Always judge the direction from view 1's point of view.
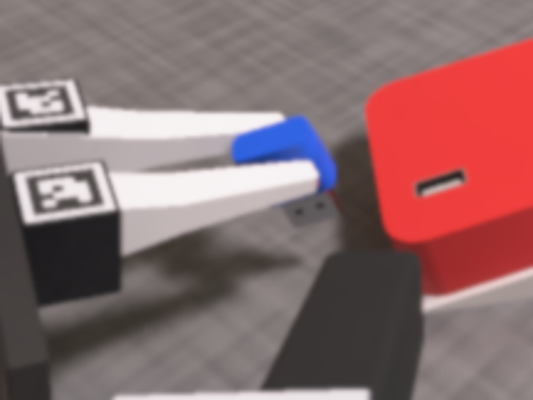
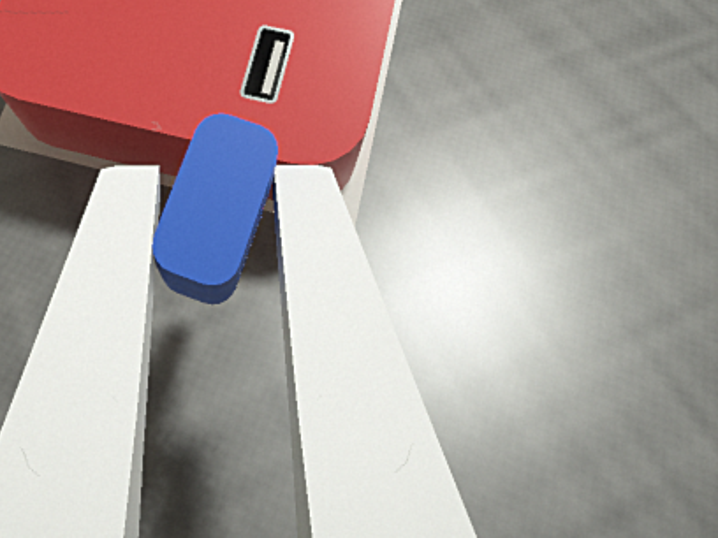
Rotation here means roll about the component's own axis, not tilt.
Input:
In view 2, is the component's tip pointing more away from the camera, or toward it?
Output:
Away

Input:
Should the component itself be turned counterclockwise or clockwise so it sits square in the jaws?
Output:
Counterclockwise
